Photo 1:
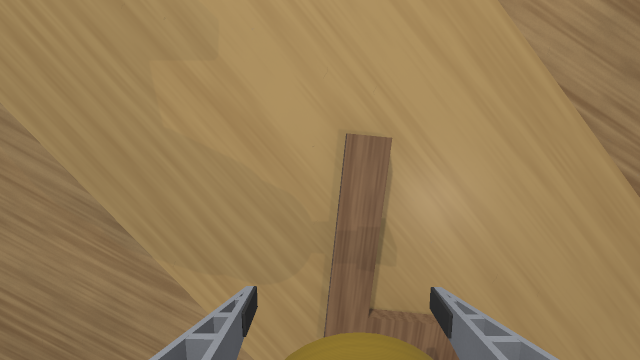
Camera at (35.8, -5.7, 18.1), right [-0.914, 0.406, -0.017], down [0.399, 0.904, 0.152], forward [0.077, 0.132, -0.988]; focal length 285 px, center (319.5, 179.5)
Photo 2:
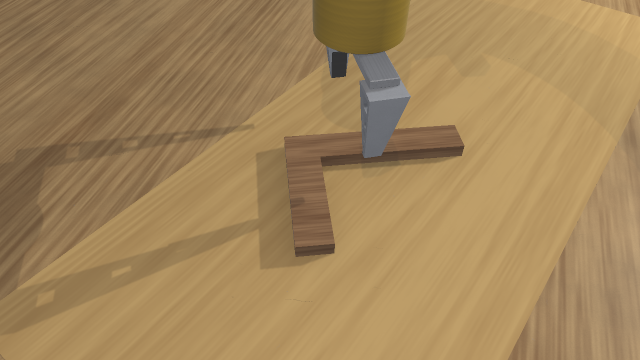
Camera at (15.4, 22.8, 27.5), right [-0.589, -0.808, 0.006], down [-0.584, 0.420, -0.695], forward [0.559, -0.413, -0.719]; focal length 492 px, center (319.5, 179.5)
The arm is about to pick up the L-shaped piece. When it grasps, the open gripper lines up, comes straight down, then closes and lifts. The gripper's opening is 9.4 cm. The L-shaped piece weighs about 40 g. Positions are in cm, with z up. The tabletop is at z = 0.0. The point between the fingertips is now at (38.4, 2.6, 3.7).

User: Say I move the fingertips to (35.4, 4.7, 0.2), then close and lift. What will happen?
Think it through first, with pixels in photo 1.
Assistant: Open fingertips: (324, 278) and (465, 278)
Their height above the table: 0.2 cm
Way in: clear.
The fingers overlap it by 0.9 cm from their tips.
Width at the pads: 2.6 cm
Once gripped, the pads press on it head-on.
Weight: about 40 g
Center of mass: (382, 281), 2.0 cm horizontally from the middle of where it's gripped
The pads can hold that.
Answer: It's held firmly, and lifts cleanly.

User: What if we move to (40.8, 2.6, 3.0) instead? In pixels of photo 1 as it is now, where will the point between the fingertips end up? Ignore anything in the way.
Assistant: (304, 305)

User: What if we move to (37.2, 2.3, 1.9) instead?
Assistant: (357, 269)

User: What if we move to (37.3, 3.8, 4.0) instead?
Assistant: (371, 311)

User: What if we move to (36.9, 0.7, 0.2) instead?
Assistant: (348, 233)

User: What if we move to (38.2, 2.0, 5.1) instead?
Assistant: (343, 300)
